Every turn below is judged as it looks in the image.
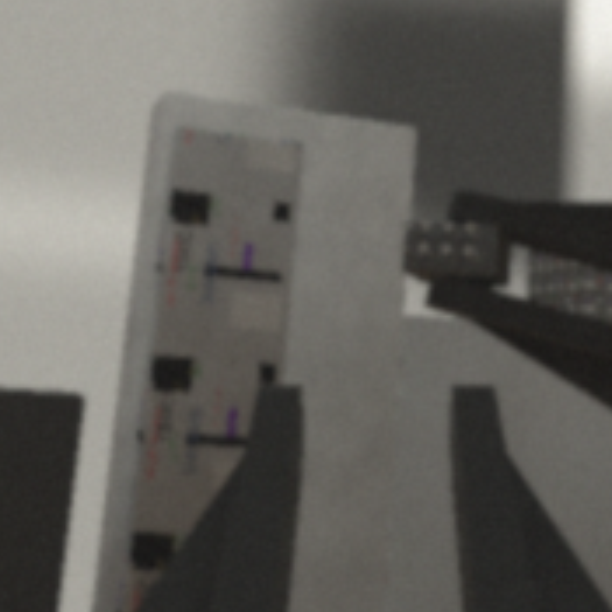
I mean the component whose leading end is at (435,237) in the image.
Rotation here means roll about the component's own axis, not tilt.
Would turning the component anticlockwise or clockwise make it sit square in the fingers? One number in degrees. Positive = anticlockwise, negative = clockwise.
-9
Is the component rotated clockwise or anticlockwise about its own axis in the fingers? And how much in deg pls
9 degrees anticlockwise
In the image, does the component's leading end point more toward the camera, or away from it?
toward
